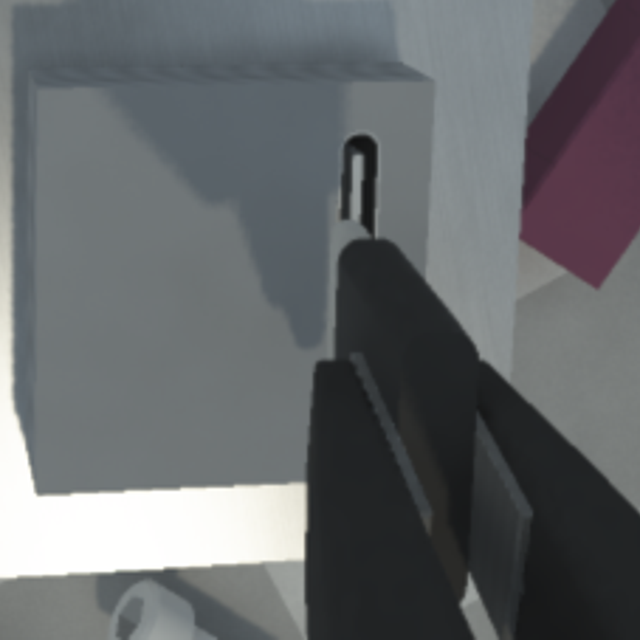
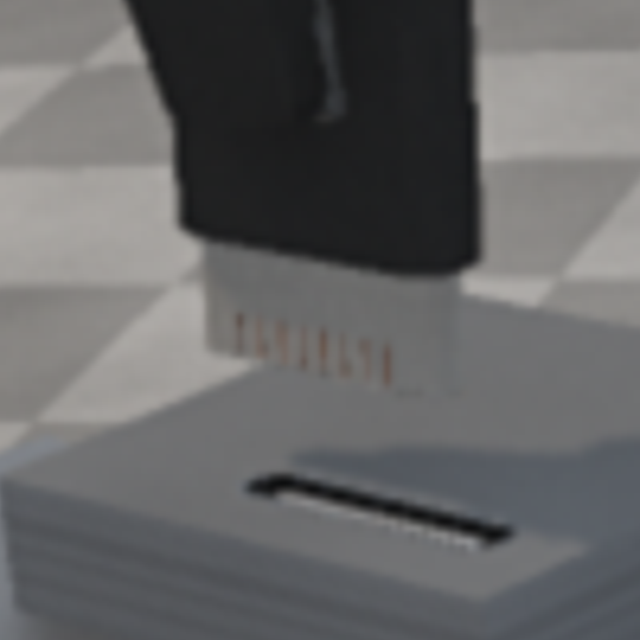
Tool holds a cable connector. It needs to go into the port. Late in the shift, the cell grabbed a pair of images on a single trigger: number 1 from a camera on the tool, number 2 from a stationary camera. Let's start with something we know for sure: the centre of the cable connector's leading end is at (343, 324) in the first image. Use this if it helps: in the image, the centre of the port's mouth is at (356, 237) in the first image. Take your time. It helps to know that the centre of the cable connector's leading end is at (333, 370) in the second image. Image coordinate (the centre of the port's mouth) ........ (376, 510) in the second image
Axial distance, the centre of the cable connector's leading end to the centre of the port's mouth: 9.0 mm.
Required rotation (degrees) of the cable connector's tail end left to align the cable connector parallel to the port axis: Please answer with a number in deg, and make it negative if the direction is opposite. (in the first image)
-6
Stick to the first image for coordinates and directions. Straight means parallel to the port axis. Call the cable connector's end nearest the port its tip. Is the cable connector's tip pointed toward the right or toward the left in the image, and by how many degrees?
Toward the right, 6°
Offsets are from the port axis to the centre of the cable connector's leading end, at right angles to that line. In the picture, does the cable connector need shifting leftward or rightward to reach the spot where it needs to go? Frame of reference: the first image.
It needs shifting rightward.
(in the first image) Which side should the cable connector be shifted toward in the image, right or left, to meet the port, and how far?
Right, 5 mm
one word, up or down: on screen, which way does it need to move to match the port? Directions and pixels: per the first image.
up
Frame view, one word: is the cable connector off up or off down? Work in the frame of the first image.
down
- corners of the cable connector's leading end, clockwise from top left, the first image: (330, 220), (365, 220), (356, 425), (323, 425)
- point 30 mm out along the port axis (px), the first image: (453, 330)
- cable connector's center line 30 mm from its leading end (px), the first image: (415, 444)
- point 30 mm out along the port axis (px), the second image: (333, 150)
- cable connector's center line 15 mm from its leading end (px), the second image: (325, 188)
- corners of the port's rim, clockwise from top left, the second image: (233, 490), (276, 471), (525, 531), (482, 551)
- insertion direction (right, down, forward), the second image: [0.12, 0.94, 0.33]
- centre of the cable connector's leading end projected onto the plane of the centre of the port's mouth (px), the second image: (346, 474)
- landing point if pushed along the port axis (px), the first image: (320, 296)
